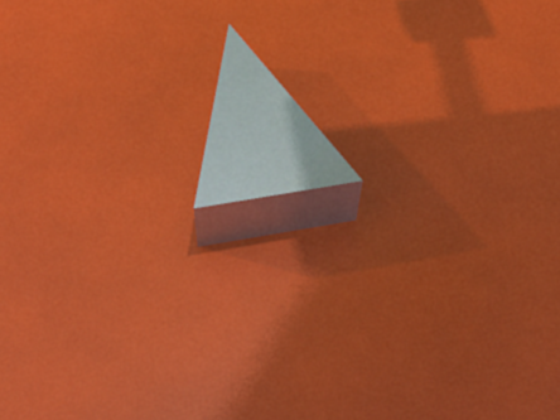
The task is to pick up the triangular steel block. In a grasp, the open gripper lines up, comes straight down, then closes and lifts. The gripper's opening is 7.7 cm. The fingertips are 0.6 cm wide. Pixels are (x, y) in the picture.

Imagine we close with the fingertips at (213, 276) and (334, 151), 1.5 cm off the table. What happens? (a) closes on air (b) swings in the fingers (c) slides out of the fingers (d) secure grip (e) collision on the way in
c
